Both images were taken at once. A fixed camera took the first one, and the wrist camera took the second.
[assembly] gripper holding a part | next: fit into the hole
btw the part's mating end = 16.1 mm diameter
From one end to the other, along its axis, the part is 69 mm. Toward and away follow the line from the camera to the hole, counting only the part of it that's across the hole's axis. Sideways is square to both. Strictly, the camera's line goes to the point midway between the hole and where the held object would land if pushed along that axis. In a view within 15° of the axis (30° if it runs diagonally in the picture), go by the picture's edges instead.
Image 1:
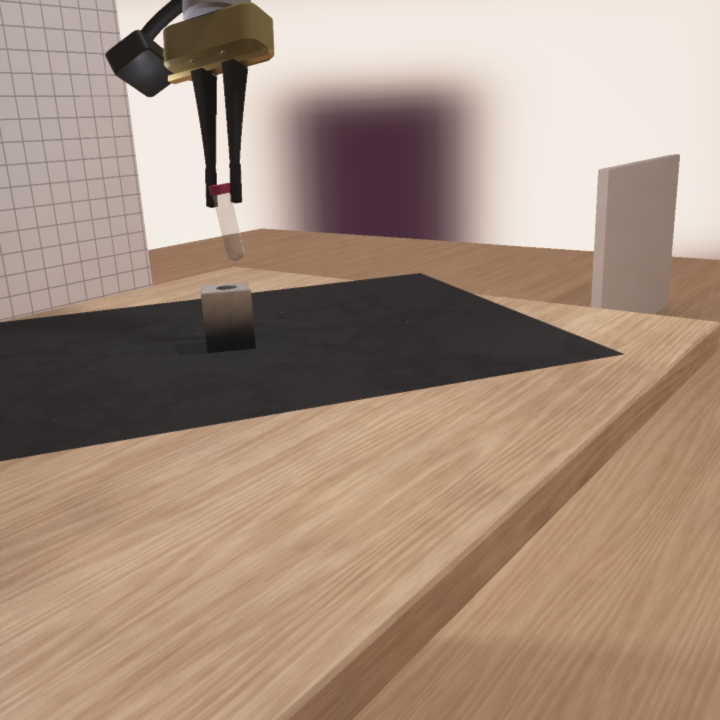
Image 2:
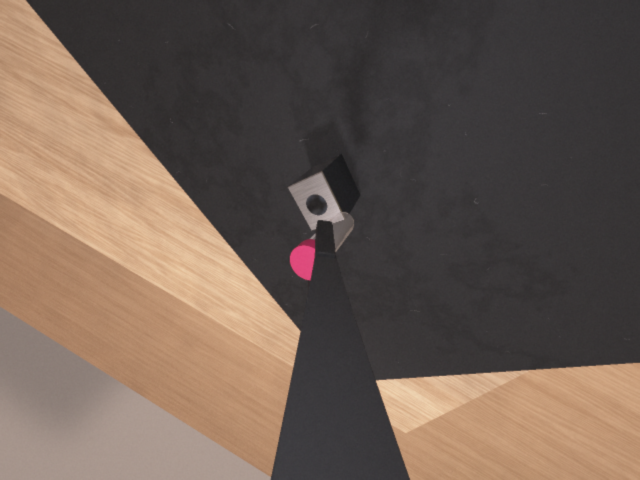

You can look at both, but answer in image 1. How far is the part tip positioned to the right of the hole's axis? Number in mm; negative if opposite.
+11.9
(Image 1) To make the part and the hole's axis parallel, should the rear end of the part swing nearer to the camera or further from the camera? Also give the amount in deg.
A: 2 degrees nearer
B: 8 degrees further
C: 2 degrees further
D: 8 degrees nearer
A
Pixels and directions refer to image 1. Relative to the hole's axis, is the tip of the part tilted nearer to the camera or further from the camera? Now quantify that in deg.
2 degrees nearer
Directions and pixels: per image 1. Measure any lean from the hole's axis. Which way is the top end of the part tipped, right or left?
It's tipped left.
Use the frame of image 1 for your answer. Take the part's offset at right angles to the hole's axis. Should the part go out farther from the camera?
No
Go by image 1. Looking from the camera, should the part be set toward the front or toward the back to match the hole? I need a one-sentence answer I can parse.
It should be set toward the front.
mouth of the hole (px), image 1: (226, 287)
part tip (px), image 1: (237, 260)
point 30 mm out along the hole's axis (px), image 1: (223, 254)
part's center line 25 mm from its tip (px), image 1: (230, 233)
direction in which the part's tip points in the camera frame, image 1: [0.18, 0.94, 0.28]
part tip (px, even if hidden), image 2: (345, 219)
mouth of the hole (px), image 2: (316, 205)
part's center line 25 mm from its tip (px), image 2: (334, 232)
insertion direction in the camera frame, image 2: [0.34, -0.51, 0.79]
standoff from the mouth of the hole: 19.3 mm
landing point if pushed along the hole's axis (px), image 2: (352, 208)
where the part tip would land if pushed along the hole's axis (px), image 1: (238, 280)
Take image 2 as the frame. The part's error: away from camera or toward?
Toward the camera.
